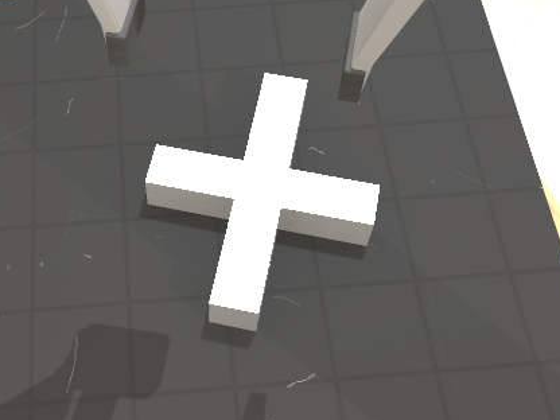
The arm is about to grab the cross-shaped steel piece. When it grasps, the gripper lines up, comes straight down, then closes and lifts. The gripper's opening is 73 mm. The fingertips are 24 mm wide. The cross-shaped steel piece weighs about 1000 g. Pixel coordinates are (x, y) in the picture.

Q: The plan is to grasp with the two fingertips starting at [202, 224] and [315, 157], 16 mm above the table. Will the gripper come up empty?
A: No
